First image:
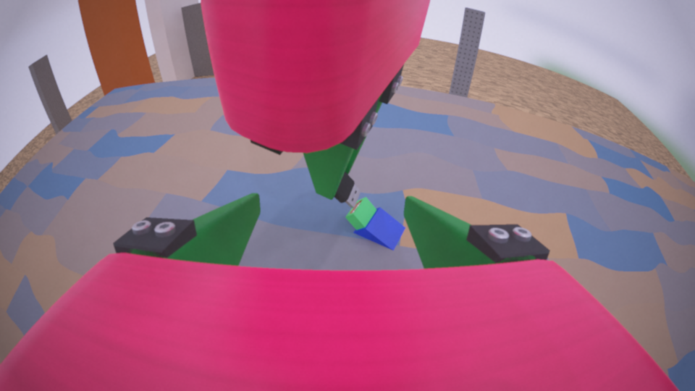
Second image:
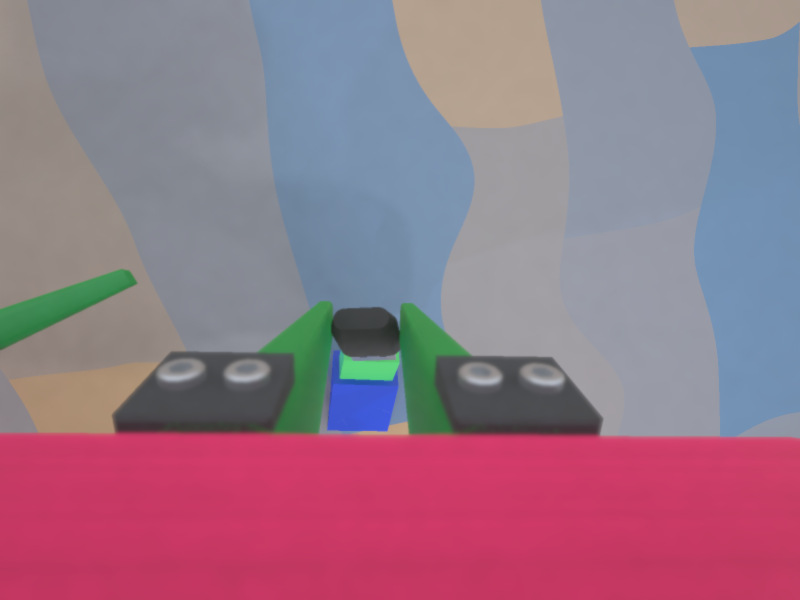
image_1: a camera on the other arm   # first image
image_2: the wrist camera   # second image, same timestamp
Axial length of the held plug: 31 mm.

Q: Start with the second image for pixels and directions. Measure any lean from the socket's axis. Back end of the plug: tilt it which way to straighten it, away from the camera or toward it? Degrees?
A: Away from the camera, 17.6°
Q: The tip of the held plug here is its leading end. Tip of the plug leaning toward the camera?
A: No
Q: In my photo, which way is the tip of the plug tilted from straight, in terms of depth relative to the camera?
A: Away from the camera
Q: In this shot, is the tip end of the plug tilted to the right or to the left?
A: It's tilted to the right.
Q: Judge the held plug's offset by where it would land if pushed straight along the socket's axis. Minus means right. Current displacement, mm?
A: -1 mm
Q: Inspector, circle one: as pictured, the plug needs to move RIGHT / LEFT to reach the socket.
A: Left
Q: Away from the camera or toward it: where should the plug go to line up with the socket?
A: Away from it
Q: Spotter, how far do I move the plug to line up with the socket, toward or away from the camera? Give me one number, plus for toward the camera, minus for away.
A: -5 mm
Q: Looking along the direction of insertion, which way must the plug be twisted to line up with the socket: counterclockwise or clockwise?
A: counterclockwise
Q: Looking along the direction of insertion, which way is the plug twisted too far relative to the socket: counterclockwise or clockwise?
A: clockwise
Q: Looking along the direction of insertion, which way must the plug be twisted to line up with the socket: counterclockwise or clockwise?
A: counterclockwise
